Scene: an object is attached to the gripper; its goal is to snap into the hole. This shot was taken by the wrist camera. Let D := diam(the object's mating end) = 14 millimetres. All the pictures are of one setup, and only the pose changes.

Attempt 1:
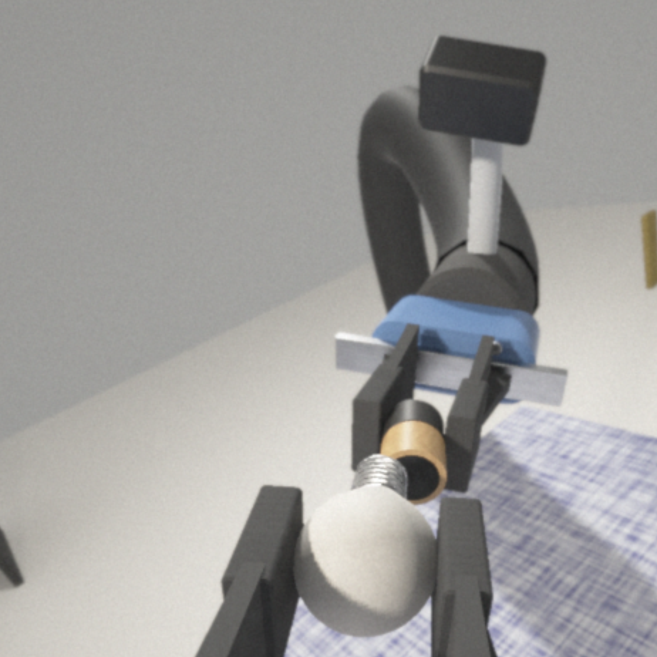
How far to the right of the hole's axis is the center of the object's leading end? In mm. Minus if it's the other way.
-8.2
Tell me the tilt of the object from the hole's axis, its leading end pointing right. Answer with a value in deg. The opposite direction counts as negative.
1
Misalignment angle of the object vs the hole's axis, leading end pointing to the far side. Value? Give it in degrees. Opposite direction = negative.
1
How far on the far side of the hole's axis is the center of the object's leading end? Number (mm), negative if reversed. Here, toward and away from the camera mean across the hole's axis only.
-3.3
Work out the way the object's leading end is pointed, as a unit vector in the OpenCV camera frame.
[0.02, -0.48, 0.88]
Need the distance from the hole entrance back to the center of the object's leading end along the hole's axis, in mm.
5.2

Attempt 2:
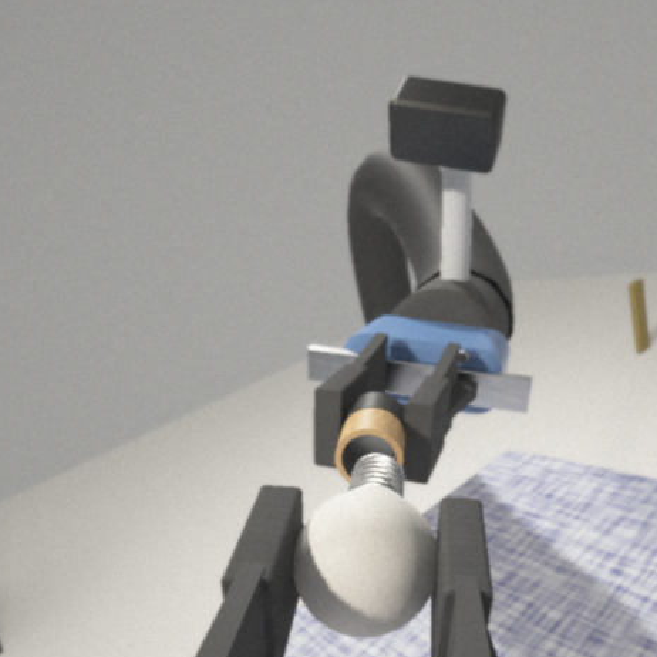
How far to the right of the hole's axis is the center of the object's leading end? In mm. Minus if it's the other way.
3.2
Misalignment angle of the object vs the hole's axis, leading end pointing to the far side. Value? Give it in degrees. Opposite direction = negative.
-7
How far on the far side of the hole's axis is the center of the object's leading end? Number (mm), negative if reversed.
-0.7
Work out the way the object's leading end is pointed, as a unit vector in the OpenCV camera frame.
[0.00, -0.50, 0.87]
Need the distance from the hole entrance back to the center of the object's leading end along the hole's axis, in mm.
9.1

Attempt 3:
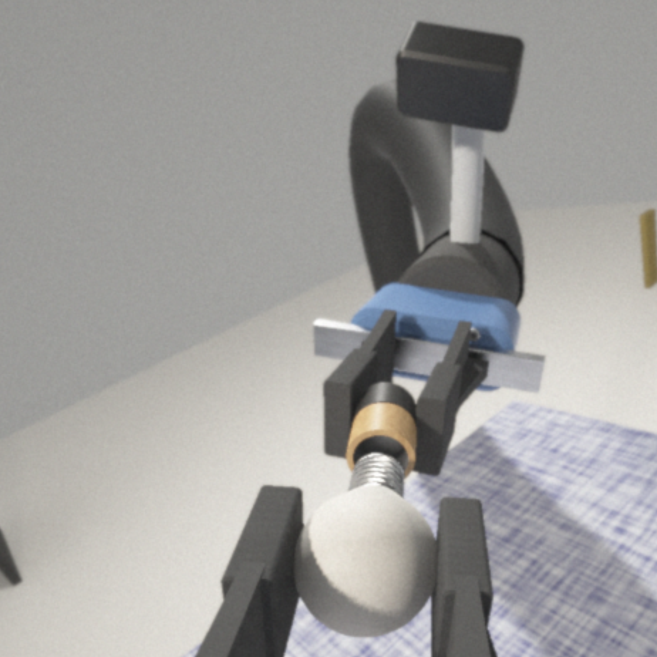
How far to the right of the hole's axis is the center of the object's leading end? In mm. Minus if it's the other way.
0.0
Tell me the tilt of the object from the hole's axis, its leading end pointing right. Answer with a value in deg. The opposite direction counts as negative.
0
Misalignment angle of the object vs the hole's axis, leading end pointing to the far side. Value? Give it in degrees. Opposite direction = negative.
0
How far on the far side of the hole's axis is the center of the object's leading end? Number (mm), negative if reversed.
0.0
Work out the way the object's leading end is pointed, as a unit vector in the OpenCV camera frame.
[0.00, -0.50, 0.87]
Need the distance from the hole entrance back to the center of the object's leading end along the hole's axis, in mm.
7.6
